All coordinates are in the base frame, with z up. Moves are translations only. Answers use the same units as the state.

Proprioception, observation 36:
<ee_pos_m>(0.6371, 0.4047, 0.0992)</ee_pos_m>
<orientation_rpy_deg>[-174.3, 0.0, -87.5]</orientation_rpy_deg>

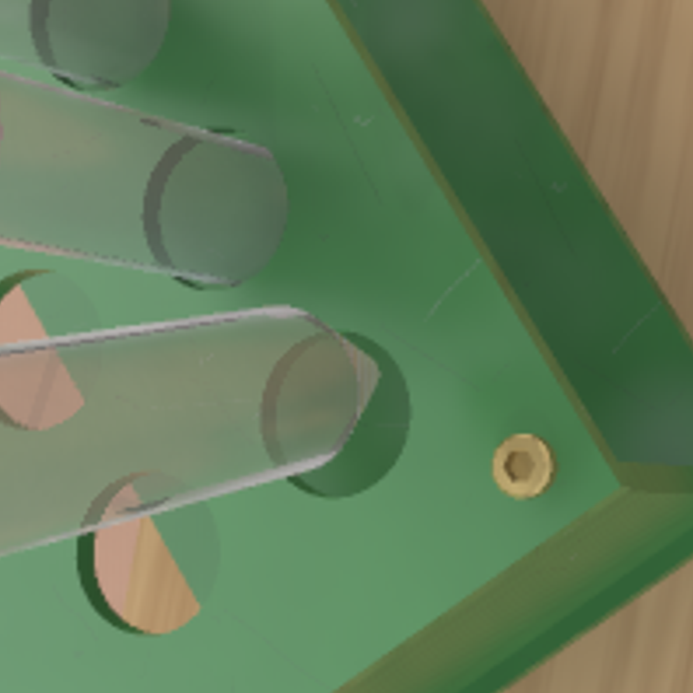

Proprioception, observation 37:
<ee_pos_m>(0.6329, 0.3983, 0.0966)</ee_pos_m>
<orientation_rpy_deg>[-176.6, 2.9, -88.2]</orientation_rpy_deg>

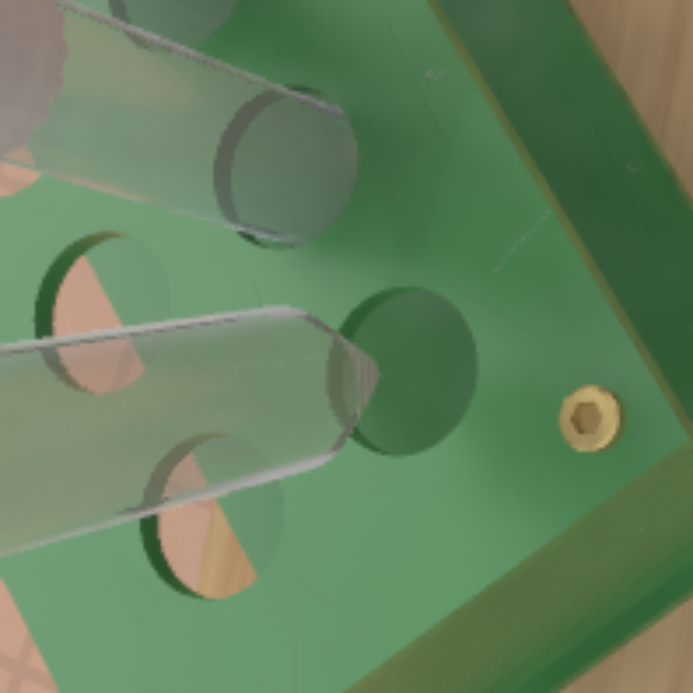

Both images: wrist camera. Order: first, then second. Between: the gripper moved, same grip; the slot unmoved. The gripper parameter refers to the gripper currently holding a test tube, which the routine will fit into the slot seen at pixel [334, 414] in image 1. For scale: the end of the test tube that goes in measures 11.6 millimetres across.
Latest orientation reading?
[-176.6, 2.9, -88.2]
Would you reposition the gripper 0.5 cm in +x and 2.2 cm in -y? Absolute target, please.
(0.6379, 0.3763, 0.0966)
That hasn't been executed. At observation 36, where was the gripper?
(0.6371, 0.4047, 0.0992)
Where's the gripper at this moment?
(0.6329, 0.3983, 0.0966)
